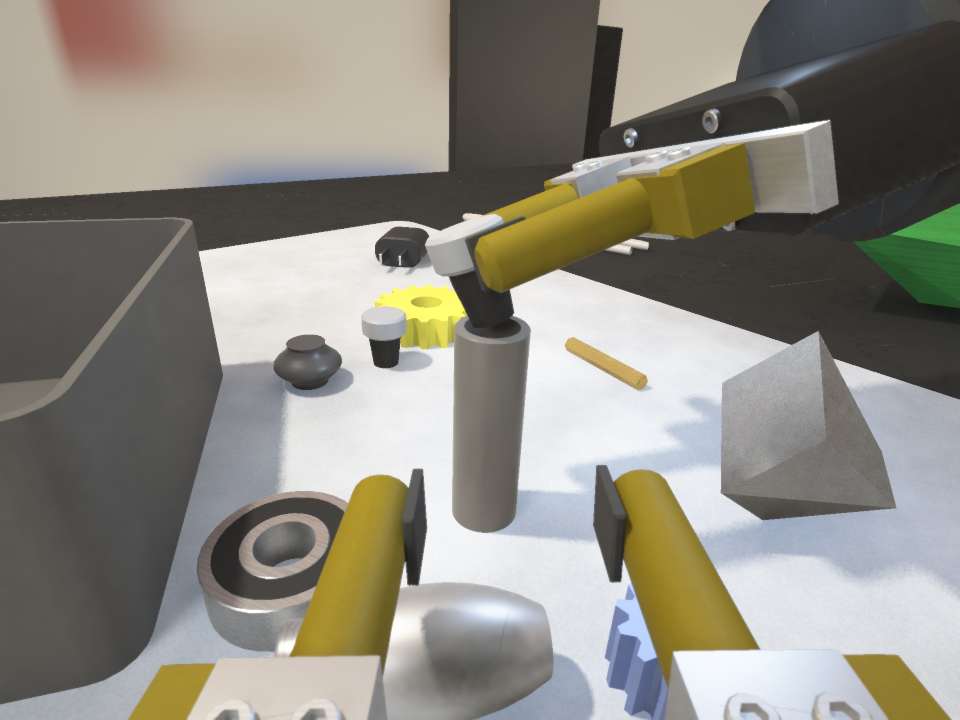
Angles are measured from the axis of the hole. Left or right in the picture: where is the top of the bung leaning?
Left
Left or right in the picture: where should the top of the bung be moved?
Right
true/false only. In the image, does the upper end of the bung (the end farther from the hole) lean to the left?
true
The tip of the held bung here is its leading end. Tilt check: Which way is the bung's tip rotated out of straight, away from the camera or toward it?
The tip is rotated 5° toward the camera.
